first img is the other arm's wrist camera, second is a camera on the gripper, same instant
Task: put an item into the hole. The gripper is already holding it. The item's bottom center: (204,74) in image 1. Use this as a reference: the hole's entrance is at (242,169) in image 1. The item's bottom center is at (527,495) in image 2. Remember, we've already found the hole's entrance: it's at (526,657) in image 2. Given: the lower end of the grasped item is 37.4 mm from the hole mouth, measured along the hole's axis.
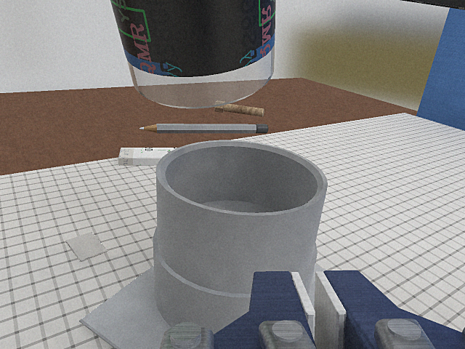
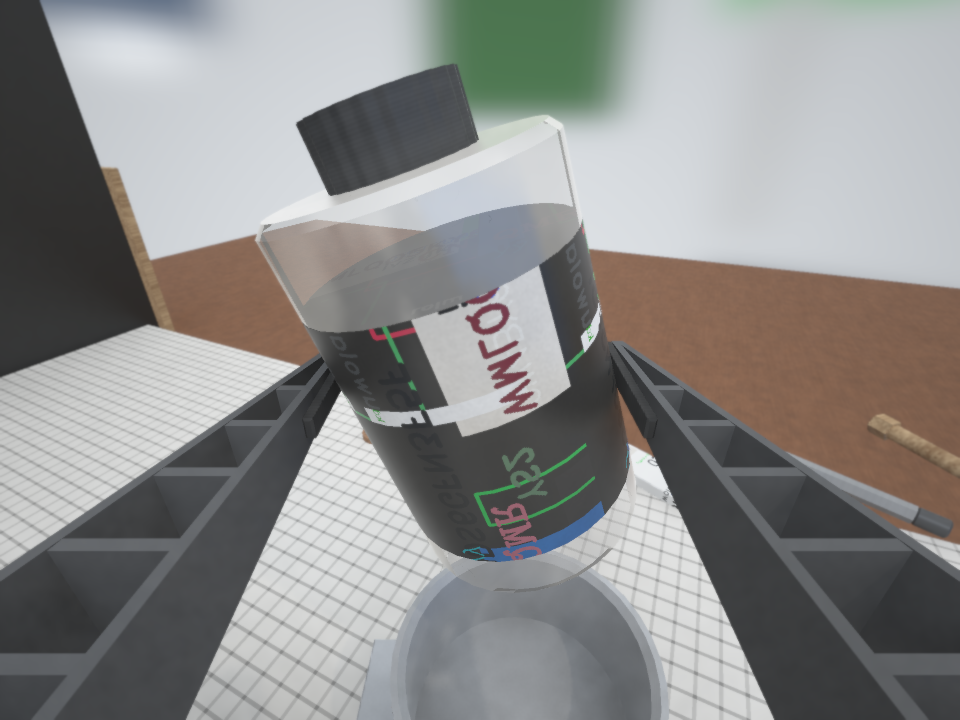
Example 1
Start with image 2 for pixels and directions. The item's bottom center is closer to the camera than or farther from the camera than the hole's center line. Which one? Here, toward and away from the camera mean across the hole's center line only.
Farther

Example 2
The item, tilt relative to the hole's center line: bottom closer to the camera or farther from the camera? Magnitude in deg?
Farther, 5°

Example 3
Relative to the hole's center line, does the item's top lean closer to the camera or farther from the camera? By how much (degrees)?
Closer, 5°

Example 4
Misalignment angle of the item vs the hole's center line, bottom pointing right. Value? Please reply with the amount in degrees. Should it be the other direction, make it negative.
17

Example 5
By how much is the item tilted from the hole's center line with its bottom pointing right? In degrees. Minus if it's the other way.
17
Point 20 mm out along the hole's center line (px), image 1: (246,126)
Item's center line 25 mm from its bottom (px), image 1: (196,11)
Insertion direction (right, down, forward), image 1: [-0.08, 0.90, 0.43]
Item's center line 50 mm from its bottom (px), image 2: (471,346)
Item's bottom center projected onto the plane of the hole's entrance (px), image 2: (522,582)
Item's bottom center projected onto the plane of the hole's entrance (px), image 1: (200,155)
